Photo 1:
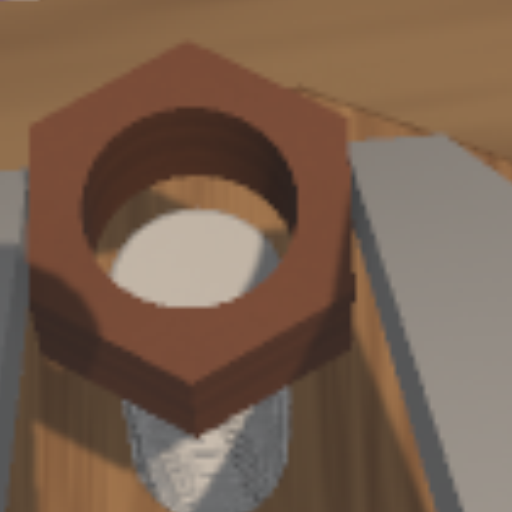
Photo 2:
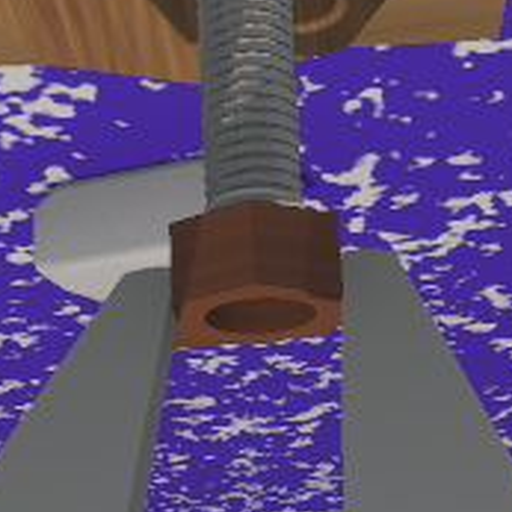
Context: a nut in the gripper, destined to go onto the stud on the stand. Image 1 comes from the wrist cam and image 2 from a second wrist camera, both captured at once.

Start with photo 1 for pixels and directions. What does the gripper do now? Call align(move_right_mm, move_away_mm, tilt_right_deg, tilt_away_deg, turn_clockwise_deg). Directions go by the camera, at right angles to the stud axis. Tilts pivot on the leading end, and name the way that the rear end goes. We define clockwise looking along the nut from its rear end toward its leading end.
align(0.0, -0.3, 0, 0, 0)
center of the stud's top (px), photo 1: [196, 289]
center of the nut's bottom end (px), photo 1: [195, 270]
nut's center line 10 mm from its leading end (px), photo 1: [189, 207]
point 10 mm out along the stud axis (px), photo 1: [191, 229]
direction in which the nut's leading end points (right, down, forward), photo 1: [0.05, 0.48, 0.88]
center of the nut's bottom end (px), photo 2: [256, 234]
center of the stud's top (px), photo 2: [254, 212]
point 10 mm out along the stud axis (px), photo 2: [258, 292]
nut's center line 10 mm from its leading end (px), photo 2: [260, 314]
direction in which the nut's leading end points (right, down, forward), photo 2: [-0.07, -0.94, 0.34]
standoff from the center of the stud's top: 2.7 mm
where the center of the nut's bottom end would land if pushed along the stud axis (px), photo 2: [255, 213]
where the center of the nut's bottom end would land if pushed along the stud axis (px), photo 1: [196, 285]
